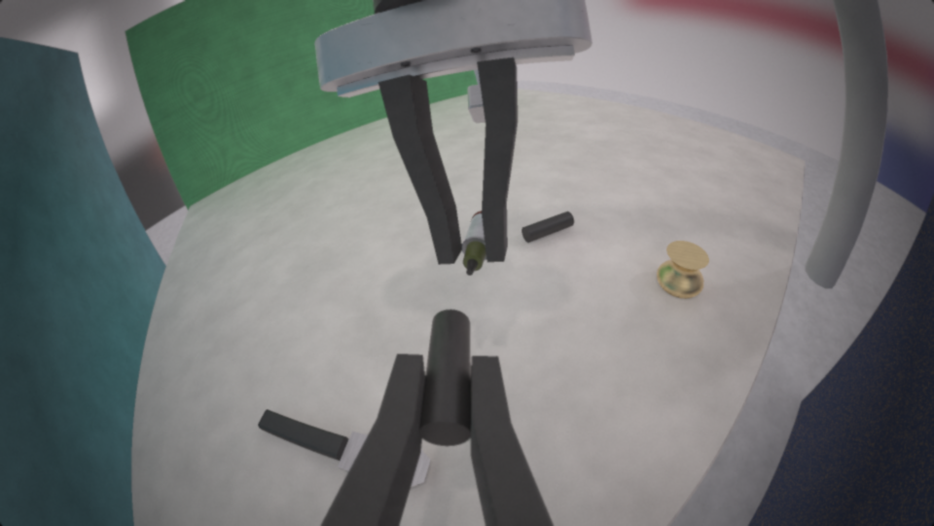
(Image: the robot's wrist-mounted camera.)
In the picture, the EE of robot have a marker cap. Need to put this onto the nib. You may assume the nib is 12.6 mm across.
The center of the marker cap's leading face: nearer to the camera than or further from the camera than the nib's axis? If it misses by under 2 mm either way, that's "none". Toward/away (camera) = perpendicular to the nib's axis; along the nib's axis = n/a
Nearer
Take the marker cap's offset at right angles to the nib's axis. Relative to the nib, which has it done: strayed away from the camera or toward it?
toward
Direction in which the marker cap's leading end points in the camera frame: [0.00, -0.52, 0.86]
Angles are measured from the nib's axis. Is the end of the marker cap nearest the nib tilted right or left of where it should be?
left
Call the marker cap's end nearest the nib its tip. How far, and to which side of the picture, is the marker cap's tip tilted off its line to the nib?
9° to the left
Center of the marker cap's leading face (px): (451, 323)
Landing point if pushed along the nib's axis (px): (469, 264)
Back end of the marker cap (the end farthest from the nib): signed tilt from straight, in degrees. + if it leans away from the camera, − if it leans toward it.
-9°
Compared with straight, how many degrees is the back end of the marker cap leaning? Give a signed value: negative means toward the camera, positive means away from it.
-9°
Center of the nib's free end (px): (469, 272)
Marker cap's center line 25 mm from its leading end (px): (448, 367)
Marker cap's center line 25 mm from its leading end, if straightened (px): (436, 370)
